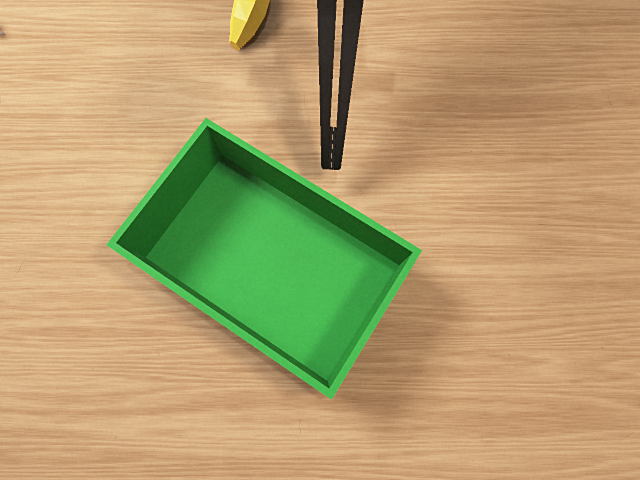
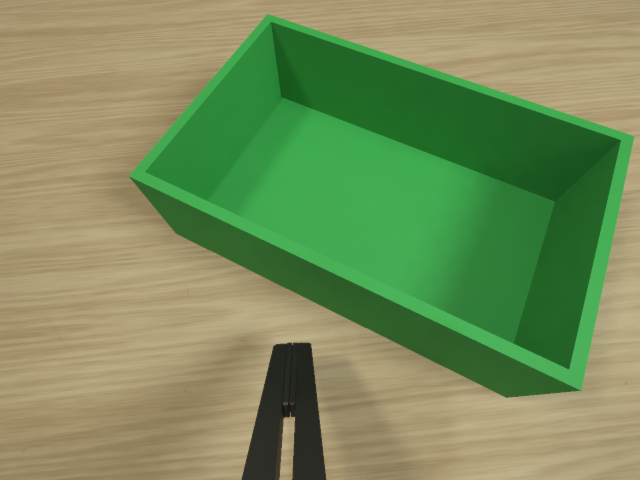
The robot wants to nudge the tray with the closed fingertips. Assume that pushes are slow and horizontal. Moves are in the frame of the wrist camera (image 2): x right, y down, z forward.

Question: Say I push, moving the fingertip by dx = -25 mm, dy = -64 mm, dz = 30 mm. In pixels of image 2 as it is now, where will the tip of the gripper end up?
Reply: (238, 177)

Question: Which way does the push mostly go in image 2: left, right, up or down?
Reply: up

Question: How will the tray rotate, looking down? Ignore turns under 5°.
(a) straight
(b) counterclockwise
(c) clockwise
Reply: c
